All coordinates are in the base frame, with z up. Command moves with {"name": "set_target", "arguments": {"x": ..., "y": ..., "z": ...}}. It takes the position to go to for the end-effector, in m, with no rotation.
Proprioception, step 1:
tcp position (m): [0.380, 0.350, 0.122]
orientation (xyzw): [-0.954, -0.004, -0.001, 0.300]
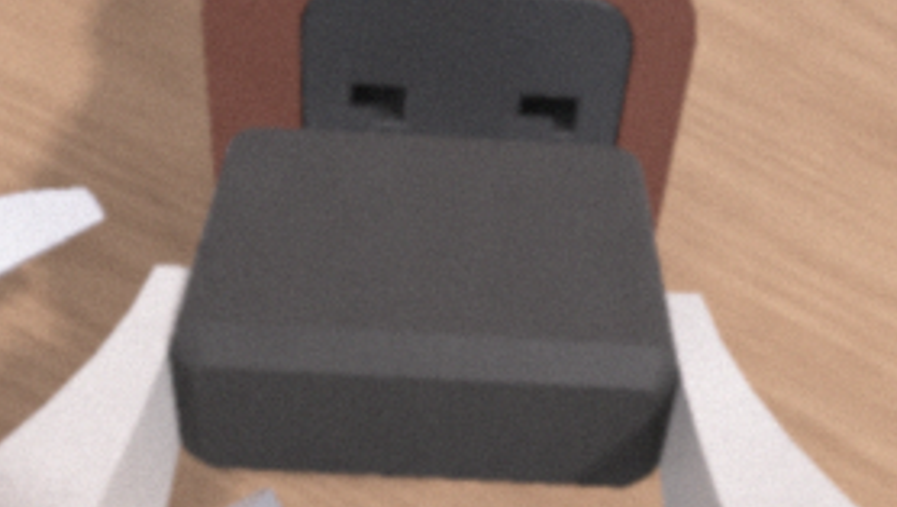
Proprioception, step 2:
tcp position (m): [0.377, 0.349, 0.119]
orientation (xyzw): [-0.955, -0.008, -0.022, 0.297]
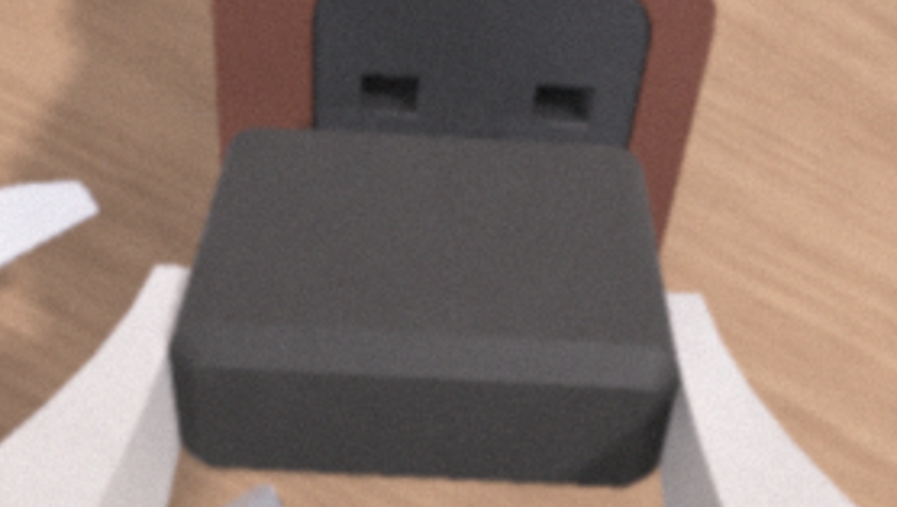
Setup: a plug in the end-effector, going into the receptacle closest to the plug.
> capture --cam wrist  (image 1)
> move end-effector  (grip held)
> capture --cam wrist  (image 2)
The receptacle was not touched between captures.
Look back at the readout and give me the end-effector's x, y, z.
[0.377, 0.349, 0.119]
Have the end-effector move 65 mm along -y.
{"name": "set_target", "arguments": {"x": 0.377, "y": 0.284, "z": 0.119}}
